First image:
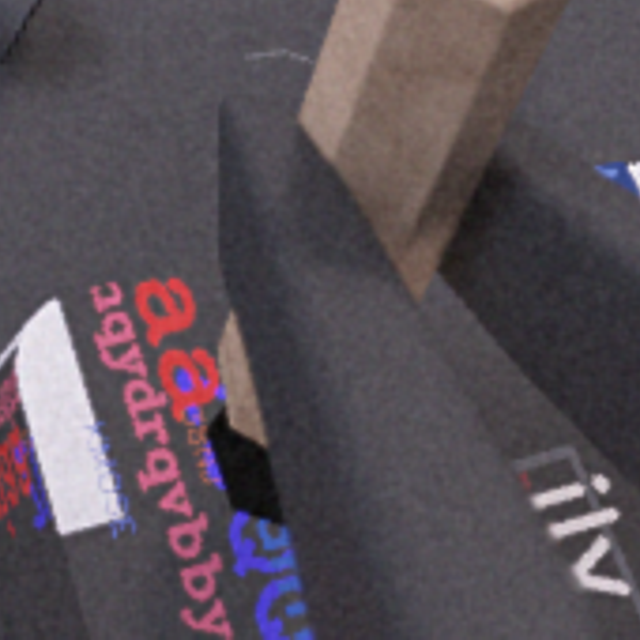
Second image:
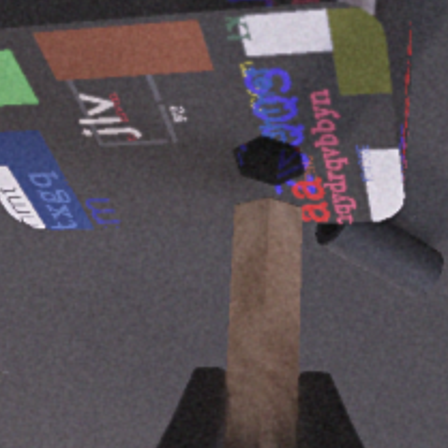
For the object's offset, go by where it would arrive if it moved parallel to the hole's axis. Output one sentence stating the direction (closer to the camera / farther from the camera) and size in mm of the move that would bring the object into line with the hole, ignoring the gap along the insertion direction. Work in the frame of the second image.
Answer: Move it 3.7 mm closer to the camera.
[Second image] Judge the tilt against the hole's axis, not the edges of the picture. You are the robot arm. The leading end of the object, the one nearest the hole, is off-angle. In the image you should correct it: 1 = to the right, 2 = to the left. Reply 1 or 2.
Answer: 1
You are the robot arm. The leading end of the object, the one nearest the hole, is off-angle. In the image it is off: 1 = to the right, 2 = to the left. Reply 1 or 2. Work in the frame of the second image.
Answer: 2
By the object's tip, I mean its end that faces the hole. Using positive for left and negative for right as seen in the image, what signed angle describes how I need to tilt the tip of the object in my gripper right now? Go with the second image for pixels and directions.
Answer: -6°
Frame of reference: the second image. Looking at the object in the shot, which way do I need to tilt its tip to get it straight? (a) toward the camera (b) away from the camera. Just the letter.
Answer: b
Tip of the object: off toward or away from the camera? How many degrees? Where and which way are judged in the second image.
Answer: Toward, 11°
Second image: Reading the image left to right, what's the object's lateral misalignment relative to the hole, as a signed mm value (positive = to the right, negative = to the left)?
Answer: +1.1 mm
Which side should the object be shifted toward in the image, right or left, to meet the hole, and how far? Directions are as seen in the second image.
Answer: Left, 1.1 mm
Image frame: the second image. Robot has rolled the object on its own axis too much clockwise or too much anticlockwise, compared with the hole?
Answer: clockwise
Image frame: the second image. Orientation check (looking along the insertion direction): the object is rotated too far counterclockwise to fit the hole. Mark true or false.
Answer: False
